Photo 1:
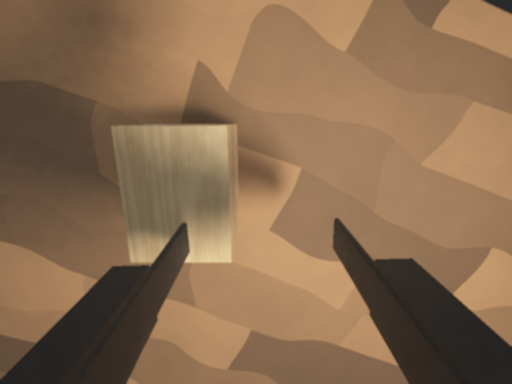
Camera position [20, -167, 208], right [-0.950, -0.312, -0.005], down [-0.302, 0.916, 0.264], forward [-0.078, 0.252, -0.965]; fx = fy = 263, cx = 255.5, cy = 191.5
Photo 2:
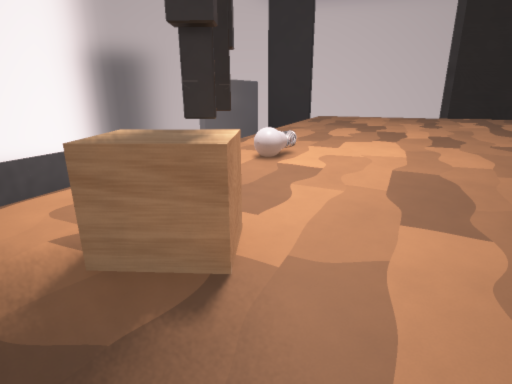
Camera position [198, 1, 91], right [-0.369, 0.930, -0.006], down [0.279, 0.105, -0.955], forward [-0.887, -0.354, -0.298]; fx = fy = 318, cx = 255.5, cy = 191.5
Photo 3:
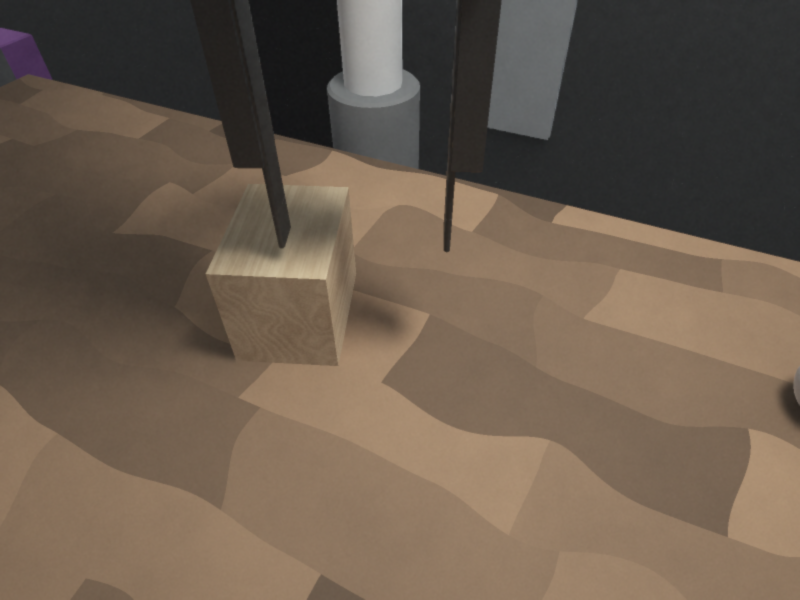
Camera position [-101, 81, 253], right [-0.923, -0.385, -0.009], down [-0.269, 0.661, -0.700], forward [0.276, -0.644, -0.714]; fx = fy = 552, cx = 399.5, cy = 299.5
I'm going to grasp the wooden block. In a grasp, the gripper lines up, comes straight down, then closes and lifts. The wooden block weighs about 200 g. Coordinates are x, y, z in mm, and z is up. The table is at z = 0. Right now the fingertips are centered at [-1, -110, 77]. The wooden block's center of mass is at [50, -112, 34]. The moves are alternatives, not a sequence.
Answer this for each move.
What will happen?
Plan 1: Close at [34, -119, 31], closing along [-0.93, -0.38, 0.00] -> A finger hits the wooden block on the way in.
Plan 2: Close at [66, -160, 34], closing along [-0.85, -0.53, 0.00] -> It slips out as the fingers close.
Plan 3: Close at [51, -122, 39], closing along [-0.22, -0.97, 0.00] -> A finger hits the wooden block on the way in.
